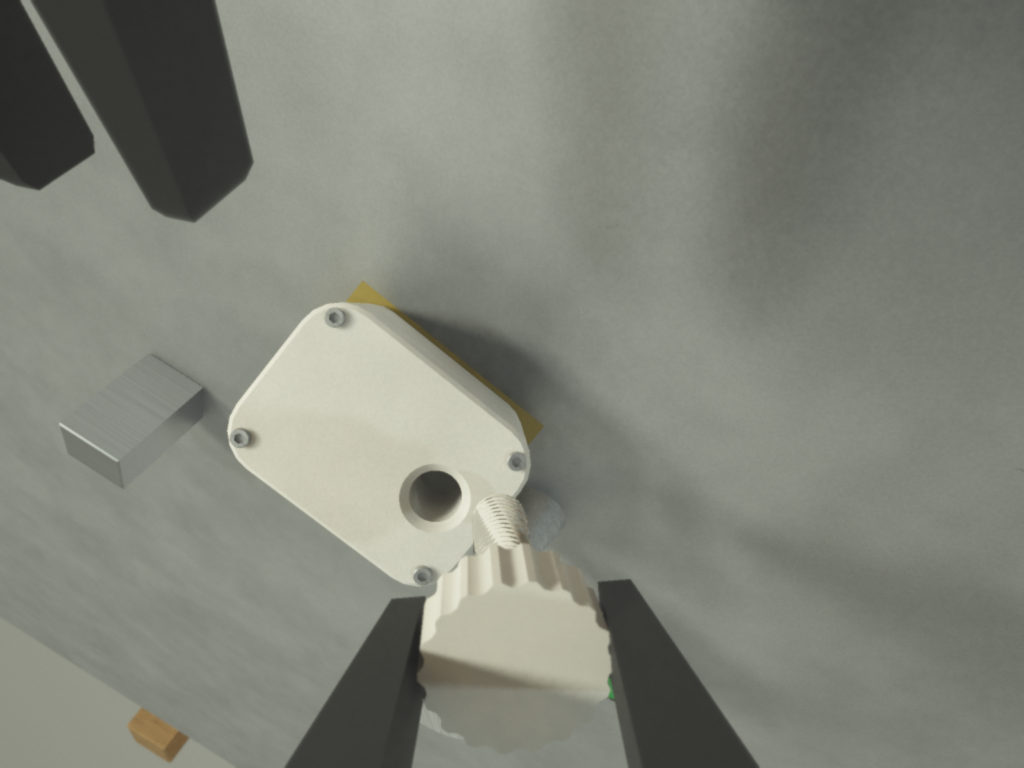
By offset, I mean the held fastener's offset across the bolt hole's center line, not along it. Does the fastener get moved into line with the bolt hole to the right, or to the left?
left
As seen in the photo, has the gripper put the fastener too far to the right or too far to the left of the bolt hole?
It has put it too far to the right.
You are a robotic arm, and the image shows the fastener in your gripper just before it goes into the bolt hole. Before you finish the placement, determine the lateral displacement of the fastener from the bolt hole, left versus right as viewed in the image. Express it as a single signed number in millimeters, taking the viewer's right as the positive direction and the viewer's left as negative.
+14.7 mm
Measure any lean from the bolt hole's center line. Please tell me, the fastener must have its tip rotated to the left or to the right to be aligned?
To the right.
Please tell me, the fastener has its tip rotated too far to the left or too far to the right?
Too far to the left.
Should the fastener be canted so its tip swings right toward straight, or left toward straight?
Right
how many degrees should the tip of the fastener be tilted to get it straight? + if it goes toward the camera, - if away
-7°
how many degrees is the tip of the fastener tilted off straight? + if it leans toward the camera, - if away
+7°
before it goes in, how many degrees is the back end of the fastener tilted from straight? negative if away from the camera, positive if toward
-7°
